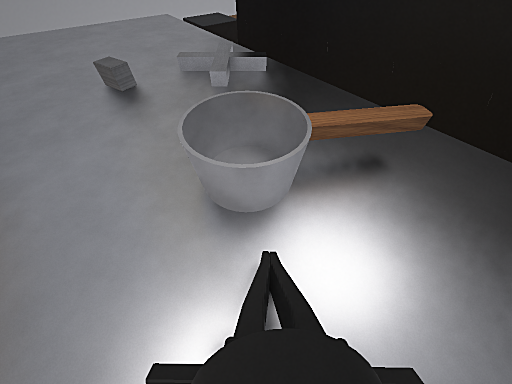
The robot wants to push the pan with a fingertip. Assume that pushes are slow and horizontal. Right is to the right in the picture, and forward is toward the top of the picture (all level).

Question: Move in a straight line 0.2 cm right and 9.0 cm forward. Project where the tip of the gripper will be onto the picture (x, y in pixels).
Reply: (267, 176)

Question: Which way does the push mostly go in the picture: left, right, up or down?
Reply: up

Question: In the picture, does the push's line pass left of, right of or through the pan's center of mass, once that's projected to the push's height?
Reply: Right of it

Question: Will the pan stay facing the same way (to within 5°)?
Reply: No.

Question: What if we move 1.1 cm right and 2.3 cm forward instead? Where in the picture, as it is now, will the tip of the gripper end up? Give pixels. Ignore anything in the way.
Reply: (281, 236)
